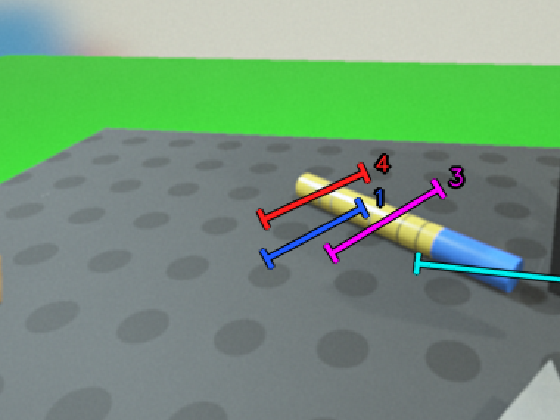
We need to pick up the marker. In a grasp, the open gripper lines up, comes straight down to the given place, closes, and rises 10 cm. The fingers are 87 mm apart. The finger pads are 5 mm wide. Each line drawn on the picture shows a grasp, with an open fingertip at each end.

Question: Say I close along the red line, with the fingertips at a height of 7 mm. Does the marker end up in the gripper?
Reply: Yes
